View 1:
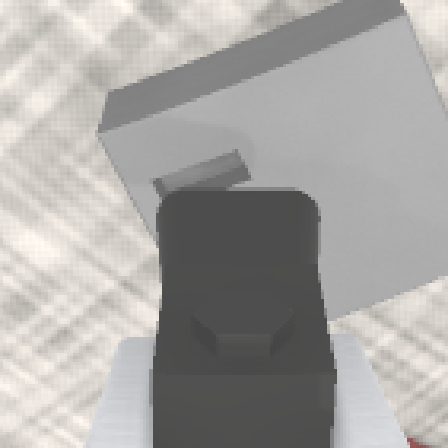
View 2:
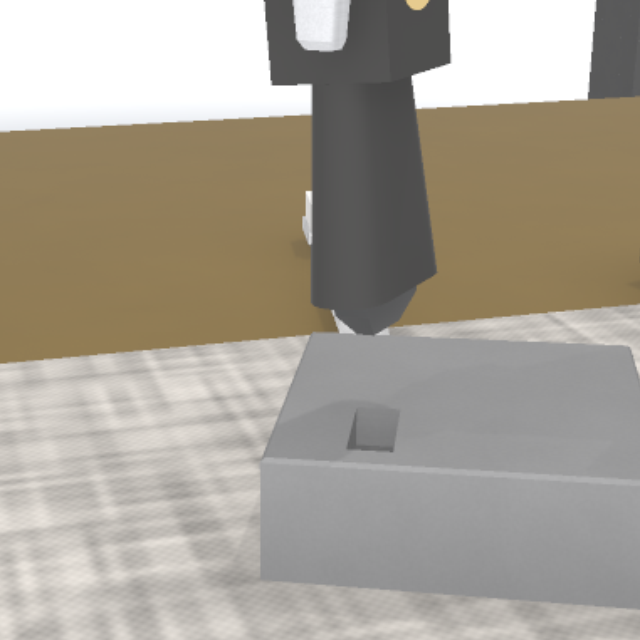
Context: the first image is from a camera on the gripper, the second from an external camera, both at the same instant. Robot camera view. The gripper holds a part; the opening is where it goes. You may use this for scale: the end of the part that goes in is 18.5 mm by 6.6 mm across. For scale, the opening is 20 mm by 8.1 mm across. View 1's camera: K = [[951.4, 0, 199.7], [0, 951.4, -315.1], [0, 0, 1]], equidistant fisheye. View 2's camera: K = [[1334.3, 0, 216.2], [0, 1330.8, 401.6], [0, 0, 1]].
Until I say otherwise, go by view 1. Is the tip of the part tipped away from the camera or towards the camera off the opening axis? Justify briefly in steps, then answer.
If it were straight, the part would be seen about 31° from end-on
It's seen about 26° from end-on
Its back end leans 31 - 26 = 5° towards the camera, so its tip points away from the camera
So: Away
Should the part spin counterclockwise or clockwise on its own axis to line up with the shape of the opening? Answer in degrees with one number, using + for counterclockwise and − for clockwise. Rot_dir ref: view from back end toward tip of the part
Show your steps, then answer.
Across its tip, its midline runs from (212, 204) to (262, 204)
Matched to the opening, that would run from (214, 213) to (260, 196)
So it's rolled about 23° clockwise
So: 23
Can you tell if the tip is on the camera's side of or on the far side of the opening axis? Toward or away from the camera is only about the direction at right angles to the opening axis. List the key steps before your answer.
View 1: tip at (237, 204), opening at (201, 180)
View 2: tip at (378, 327), opening at (374, 428)
Let g be the gap along the axis, d the offset away from view 1's camera, and s the offset to the right in view 1
s ≈ 7.2 mm
In view 1 it looks 5.0 mm out along the axis: 0.49 g + 0.87 d - 0.03 s = 5.0
In view 2 it looks 18.3 mm out along the axis: 0.92 g - 0.17 d + 0.34 s = 18.3
Solving: g = 16.6 mm, d = -3.4 mm
So: Camera's side
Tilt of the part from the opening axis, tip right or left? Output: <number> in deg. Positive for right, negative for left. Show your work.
Tip at (237, 204)
50 mm back along its center line: (240, 342)
If it were straight, that would be at (245, 365)
The difference has a component of 4.8 px left
At about 6.81 px/mm, that's 4.8 / 6.81 = 0.7 mm
Its back end leans asin(0.7 / 50) = 1° that way, so its tip points right
So: 1
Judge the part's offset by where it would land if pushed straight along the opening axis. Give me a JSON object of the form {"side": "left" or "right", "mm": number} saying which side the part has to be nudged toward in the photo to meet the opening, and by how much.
{"side": "left", "mm": 7.2}
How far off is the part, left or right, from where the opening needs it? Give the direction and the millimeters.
7.2 mm right
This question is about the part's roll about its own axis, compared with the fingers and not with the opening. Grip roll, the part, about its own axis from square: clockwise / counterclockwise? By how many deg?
0°
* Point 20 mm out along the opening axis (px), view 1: (200, 228)
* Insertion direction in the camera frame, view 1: [0.01, 0.01, 1.00]
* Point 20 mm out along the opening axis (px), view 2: (377, 322)
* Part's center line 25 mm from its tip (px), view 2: (369, 189)
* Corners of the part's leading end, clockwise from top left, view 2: (356, 334), (382, 318), (399, 320), (374, 335)
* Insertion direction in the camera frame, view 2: [0.02, 0.93, 0.37]
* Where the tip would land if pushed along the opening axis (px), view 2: (375, 412)
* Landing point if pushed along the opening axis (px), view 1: (235, 166)
